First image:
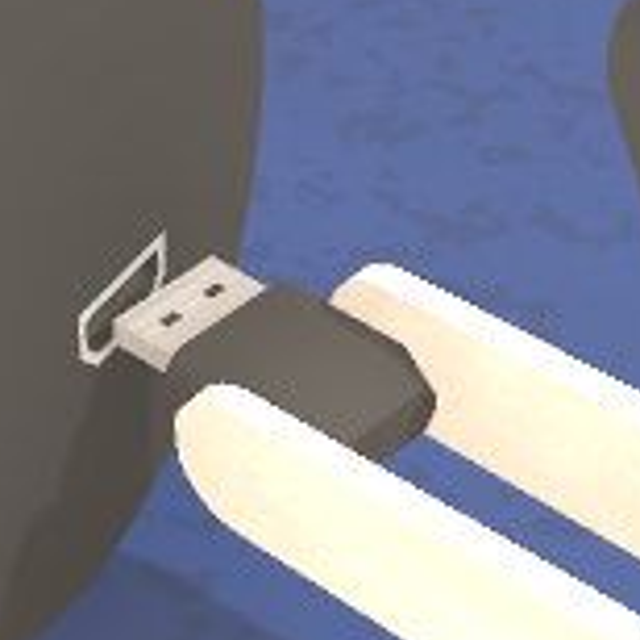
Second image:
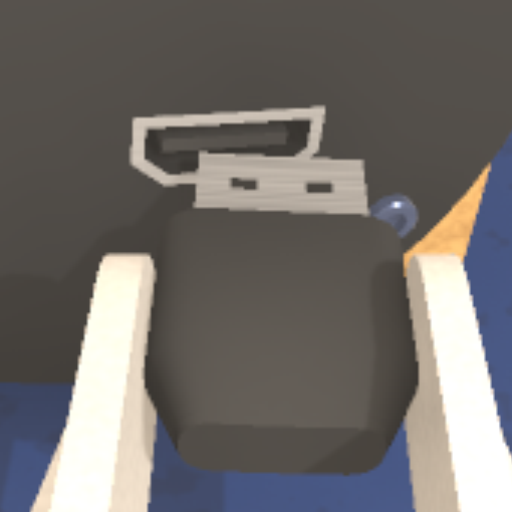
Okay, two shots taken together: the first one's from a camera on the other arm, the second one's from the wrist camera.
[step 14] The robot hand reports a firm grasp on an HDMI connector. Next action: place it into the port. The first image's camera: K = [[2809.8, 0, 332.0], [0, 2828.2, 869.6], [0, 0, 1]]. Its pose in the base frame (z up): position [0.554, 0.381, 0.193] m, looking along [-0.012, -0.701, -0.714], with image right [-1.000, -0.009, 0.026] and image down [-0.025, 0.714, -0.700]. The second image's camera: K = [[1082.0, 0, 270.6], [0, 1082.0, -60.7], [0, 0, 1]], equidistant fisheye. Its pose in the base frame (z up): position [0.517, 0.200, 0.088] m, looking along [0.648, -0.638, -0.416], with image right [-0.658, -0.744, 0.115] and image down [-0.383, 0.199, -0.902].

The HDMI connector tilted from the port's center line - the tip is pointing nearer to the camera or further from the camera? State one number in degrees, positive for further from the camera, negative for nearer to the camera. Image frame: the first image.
12
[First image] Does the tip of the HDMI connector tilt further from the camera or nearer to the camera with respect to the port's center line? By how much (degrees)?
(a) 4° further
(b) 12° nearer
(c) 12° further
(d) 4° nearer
c
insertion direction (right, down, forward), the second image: [-0.27, -0.43, 0.86]
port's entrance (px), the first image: [122, 305]
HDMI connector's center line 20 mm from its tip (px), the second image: [281, 342]
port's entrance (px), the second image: [227, 147]
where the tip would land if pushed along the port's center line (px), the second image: [273, 161]
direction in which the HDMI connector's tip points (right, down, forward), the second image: [0.00, -0.43, 0.90]
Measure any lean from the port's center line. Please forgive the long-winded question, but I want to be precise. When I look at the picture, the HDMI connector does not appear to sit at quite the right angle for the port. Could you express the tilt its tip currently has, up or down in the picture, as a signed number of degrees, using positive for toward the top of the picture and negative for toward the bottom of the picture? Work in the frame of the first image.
+10°
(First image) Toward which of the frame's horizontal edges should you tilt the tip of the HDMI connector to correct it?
Toward the bottom edge
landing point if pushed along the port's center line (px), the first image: [144, 300]
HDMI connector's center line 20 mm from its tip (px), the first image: [310, 391]
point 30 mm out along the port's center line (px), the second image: [337, 410]
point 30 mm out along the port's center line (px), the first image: [398, 392]
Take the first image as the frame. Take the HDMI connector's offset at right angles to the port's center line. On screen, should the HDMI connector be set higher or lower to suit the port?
lower
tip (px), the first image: [162, 305]
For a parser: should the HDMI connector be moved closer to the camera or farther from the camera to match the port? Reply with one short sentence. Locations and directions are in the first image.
It should be moved closer to the camera.
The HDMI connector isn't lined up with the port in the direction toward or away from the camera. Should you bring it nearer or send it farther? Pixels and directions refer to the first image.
Nearer
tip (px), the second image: [279, 175]
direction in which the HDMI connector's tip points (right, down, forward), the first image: [-0.74, -0.50, 0.44]
